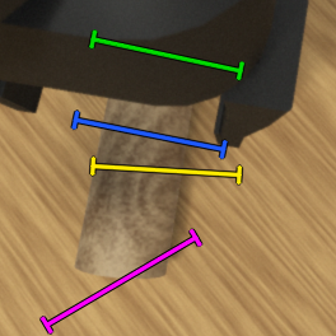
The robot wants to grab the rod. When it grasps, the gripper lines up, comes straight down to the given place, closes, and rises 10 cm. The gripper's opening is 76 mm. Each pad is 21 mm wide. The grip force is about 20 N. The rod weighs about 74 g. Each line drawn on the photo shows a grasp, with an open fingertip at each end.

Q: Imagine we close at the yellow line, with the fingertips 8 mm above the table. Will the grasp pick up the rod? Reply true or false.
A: true
